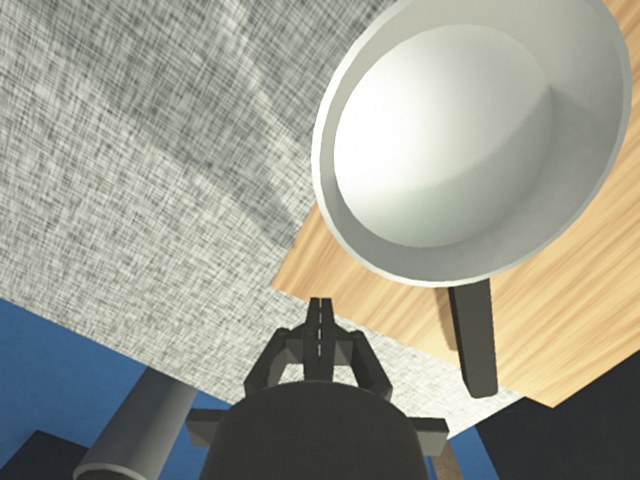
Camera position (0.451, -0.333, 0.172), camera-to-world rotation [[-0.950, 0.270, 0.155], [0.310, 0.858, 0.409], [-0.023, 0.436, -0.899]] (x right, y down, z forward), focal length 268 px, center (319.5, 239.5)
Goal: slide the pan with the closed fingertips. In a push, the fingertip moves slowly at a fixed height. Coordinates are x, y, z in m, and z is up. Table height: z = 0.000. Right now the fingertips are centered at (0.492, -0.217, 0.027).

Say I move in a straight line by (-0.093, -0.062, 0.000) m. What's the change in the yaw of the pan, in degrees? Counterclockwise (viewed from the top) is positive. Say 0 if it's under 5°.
0
